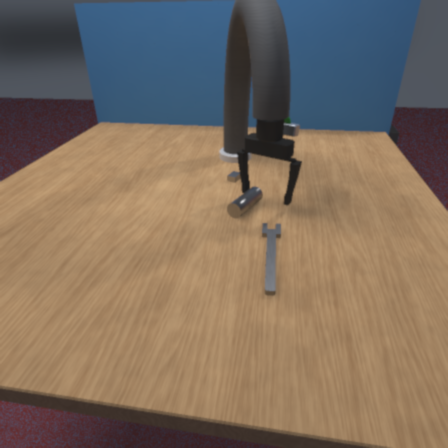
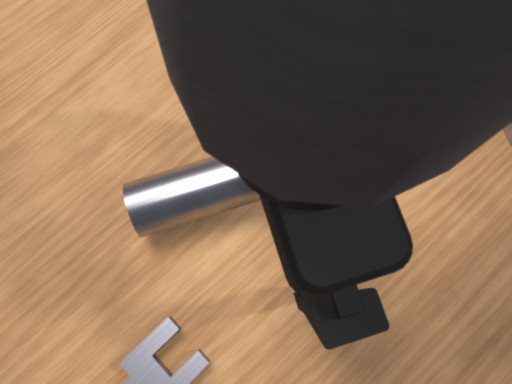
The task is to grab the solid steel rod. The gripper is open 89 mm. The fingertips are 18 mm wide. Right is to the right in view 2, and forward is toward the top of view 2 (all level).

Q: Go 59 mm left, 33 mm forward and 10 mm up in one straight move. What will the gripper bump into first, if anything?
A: Nothing
